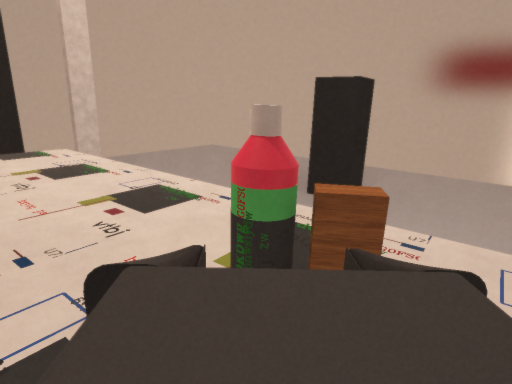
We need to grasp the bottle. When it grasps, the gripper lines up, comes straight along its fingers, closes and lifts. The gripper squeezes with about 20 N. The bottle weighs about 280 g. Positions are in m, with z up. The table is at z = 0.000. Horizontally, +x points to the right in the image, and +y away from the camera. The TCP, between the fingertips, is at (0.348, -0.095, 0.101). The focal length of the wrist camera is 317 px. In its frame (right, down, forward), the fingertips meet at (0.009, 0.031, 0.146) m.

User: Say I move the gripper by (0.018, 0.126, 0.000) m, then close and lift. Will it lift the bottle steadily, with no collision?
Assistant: No

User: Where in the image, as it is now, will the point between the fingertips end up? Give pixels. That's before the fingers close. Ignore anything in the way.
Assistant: (287, 188)

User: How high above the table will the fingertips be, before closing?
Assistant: 0.101 m
